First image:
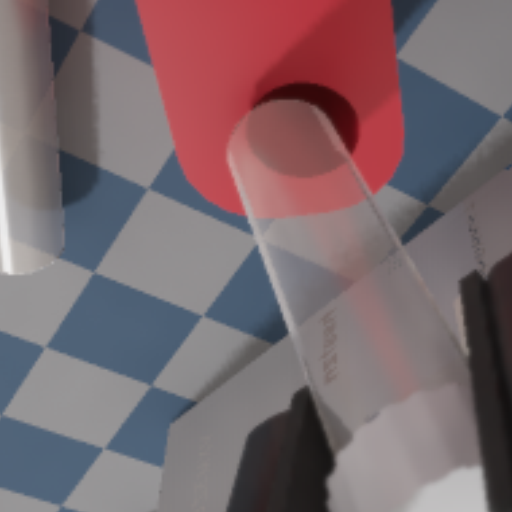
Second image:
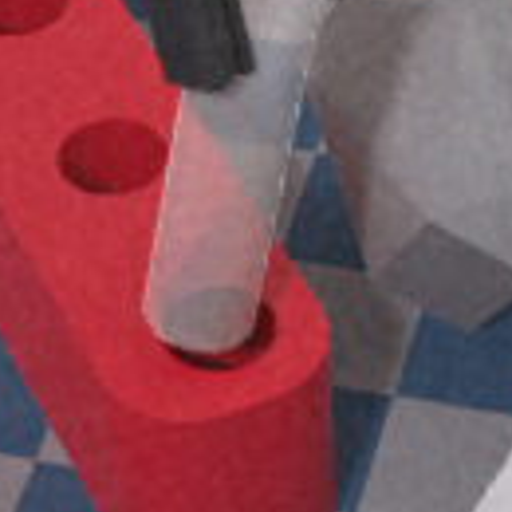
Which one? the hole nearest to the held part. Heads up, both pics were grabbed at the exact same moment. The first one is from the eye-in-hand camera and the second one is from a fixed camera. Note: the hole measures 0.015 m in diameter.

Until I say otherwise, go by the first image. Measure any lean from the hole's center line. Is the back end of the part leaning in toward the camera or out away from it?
toward

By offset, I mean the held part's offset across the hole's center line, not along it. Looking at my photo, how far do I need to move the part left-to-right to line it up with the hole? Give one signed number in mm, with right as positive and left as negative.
+2.9 mm

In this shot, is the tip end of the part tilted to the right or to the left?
It's tilted to the left.

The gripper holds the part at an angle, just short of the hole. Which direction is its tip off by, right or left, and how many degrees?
Left, 14 degrees
